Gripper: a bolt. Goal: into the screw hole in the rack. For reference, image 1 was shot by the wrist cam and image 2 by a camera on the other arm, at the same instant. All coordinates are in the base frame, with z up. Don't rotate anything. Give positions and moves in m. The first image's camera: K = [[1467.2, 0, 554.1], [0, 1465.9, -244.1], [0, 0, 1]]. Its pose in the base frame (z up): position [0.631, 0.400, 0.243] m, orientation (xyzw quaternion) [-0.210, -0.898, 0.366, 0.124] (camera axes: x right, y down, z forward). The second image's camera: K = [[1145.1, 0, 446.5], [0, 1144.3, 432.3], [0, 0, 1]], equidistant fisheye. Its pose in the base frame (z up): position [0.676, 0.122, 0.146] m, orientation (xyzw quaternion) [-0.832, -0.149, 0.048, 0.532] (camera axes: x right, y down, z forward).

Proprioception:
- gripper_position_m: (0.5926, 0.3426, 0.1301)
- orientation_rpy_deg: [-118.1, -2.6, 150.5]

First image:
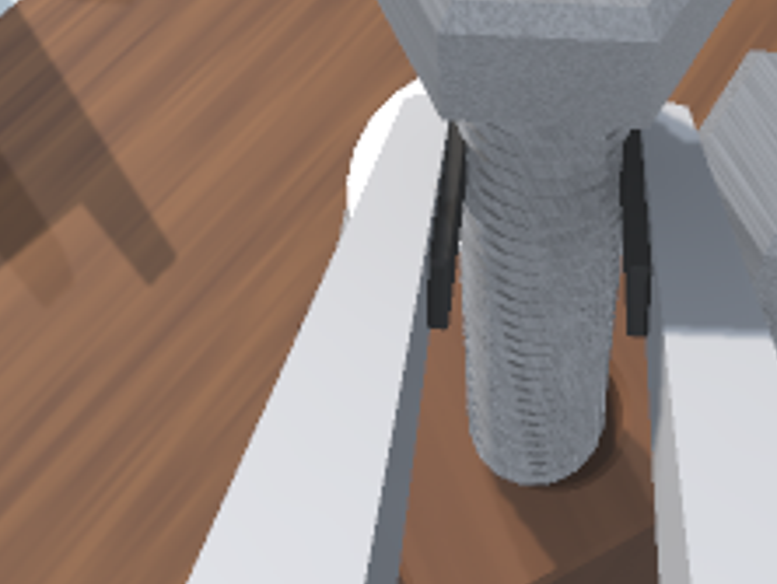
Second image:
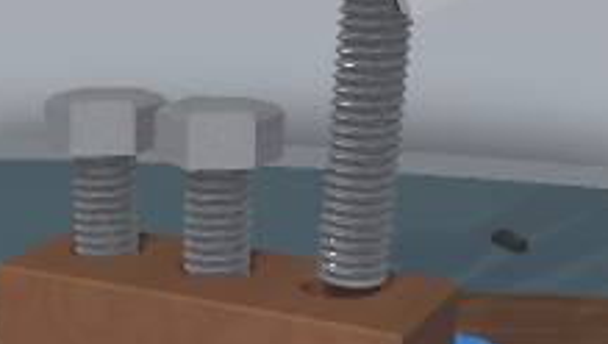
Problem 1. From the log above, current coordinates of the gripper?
(0.5926, 0.3426, 0.1301)
